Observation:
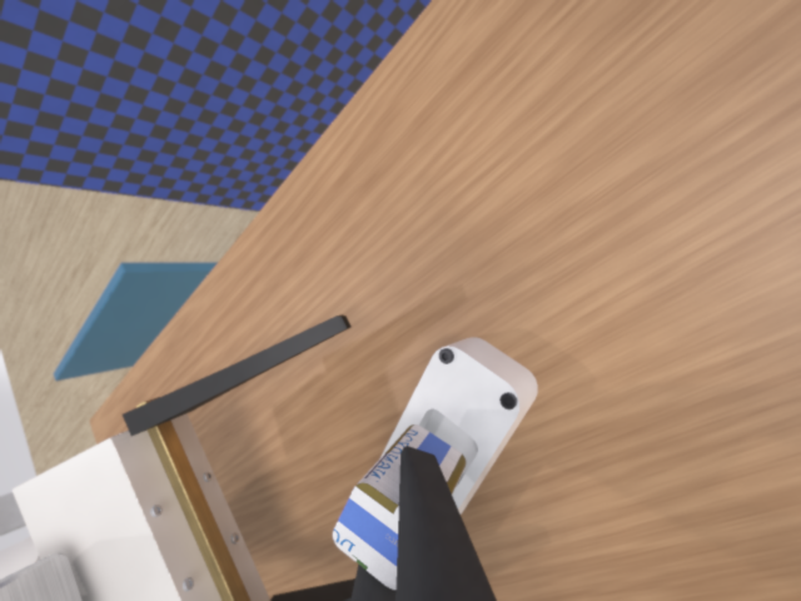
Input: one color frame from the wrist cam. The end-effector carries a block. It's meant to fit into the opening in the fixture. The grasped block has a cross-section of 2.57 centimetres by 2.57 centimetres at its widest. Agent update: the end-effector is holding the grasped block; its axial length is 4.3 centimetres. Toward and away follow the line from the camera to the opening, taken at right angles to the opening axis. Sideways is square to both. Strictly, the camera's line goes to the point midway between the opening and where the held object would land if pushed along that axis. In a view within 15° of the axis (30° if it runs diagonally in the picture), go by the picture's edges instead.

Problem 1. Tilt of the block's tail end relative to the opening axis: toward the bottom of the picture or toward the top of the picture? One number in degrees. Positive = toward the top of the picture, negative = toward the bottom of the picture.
-9
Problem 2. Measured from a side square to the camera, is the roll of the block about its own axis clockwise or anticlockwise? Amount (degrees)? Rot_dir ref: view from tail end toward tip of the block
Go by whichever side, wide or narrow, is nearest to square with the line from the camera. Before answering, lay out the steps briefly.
Across its tip, its midline runs from [398, 445] to [455, 484]
Square to the camera, that would run from [399, 443] to [454, 486]
So it's rolled about 4° anticlockwise
Answer: 4 deg anticlockwise
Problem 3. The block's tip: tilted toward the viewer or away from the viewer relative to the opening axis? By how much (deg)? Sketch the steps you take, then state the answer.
Tip at [426, 464]
30 mm back along its center line: [396, 510]
If it were straight, that would be at [380, 502]
The difference has a component of 7.3 px toward the viewer
At about 2.27 px/mm, that's 7.3 / 2.27 = 3.2 mm
Its tail end leans asin(3.2 / 30) = 6° that way, so its tip points away from the viewer
Answer: 6 deg away
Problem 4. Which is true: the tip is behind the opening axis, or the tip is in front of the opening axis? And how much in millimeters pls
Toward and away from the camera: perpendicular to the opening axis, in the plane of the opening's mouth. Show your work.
Tip at [426, 464], opening at [441, 448]
Gap along the axis ≈ 16.6 mm
Pushed straight in, it lands at [445, 448]
Its miss has a component of 3.6 px toward the viewer
Scale that way ≈ 1.94 px/mm
Offset = 3.6 / 1.94 = 1.9 mm
Answer: 1.9 mm in front
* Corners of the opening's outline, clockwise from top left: [430, 404], [482, 446], [452, 493], [405, 450]
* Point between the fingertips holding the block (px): [400, 487]
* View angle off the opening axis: 36 deg
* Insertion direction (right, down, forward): [0.55, -0.08, 0.83]
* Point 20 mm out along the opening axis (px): [417, 468]
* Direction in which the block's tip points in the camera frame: [0.38, -0.12, 0.92]
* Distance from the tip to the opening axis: 2.2 mm
